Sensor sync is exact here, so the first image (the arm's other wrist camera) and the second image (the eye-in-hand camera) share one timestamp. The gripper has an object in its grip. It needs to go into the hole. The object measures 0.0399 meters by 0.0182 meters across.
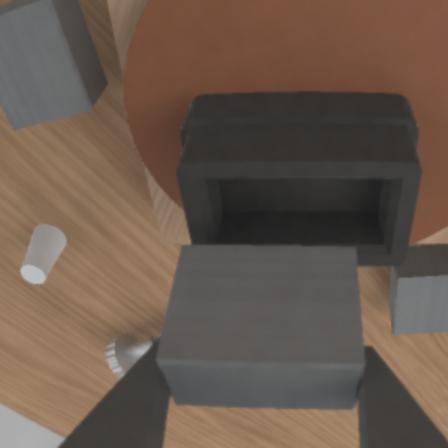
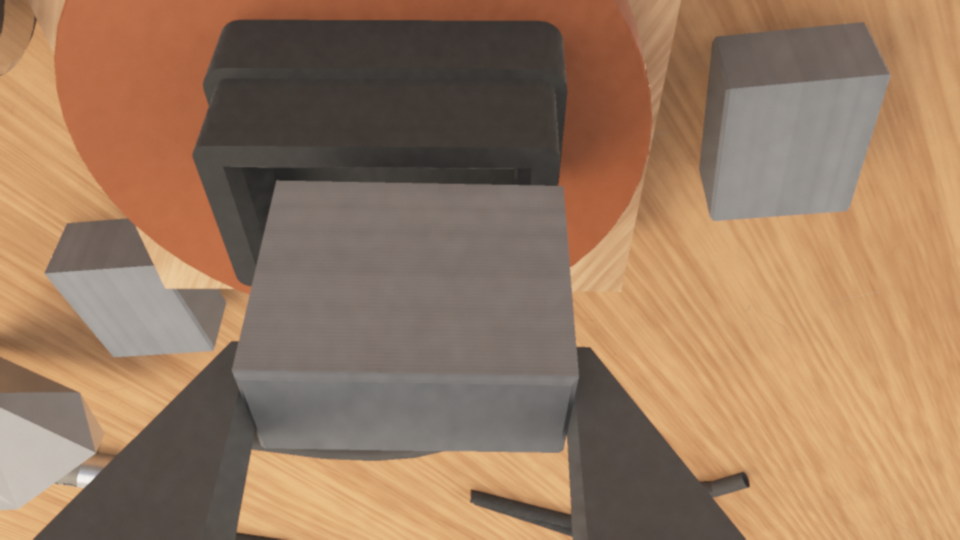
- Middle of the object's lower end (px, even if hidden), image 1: (269, 270)
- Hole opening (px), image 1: (299, 218)
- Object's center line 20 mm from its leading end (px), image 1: (264, 338)
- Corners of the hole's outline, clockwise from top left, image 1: (204, 184), (393, 184), (383, 250), (216, 250)
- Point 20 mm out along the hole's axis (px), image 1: (298, 281)
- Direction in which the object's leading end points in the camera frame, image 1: [0.01, -0.77, 0.64]
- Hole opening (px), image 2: (384, 224)
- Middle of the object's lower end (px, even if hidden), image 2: (422, 223)
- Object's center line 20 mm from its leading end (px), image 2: (414, 334)
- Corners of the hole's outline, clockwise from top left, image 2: (239, 176), (518, 177), (514, 266), (266, 264)
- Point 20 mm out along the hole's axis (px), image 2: (372, 323)
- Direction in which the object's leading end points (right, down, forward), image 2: [0.01, -0.77, 0.64]
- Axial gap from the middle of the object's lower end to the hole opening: 8.4 mm
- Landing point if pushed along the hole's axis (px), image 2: (425, 184)
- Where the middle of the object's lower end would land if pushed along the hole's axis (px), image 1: (270, 245)

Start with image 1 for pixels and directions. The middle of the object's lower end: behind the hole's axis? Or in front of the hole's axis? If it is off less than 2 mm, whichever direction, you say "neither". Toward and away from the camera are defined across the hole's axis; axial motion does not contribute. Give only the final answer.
Behind

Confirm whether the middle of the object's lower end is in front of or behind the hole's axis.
Behind

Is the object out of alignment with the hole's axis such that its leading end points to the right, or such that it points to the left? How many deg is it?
0 deg

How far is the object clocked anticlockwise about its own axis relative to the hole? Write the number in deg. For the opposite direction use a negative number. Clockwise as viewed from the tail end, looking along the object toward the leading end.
-1

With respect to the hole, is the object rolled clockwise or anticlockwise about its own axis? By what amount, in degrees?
1 deg clockwise

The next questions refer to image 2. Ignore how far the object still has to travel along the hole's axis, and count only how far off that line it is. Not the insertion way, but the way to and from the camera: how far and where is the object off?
10.1 mm too close to the camera

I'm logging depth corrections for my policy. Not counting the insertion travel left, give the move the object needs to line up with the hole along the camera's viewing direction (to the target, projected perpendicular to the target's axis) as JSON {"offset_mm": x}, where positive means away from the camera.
{"offset_mm": 10.1}
